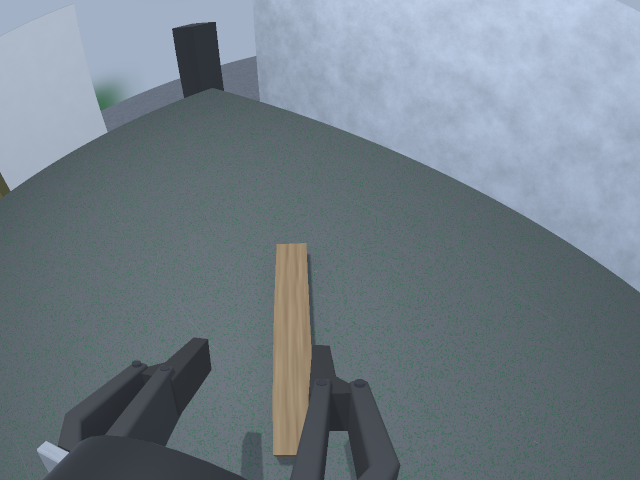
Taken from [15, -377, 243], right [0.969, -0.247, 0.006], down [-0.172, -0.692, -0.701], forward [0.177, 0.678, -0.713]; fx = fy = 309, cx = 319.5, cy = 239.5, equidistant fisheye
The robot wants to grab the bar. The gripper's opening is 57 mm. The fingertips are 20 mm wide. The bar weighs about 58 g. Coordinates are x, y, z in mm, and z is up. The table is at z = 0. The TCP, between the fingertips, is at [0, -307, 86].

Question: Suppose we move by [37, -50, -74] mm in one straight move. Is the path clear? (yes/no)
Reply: no

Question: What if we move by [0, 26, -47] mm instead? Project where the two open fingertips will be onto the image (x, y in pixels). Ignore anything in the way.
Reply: [226, 348] and [304, 353]

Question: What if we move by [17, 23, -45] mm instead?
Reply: [248, 348] and [328, 351]

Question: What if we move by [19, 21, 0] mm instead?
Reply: [239, 317] and [336, 320]

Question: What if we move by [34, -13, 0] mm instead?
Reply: [273, 366] and [380, 367]

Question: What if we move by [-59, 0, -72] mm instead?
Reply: [166, 400] and [235, 411]

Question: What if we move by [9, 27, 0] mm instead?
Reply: [221, 313] and [315, 317]

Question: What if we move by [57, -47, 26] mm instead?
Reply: [333, 405] and [460, 396]

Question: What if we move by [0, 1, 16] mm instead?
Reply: [200, 340] and [310, 347]
